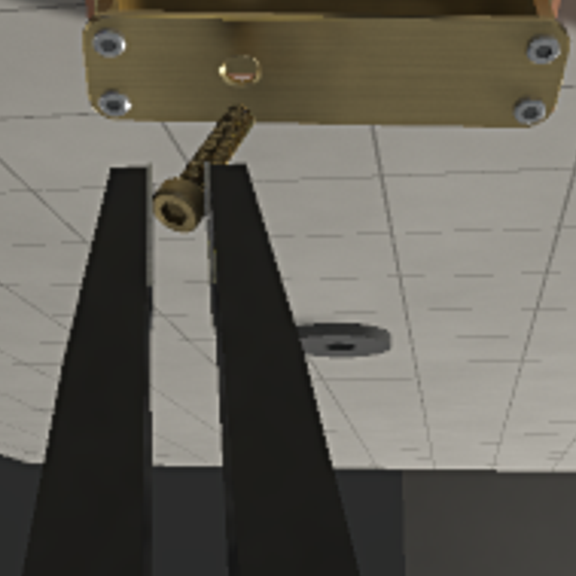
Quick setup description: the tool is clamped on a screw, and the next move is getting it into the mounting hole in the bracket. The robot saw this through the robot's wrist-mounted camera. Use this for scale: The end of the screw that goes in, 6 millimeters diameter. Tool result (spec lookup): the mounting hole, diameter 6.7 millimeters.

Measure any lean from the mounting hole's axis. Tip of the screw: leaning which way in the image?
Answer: Right
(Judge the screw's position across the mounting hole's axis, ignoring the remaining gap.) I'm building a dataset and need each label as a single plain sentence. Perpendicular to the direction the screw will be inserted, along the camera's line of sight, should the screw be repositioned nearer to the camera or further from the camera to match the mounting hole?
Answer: It should be repositioned nearer to the camera.
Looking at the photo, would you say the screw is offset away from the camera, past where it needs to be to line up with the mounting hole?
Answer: Yes
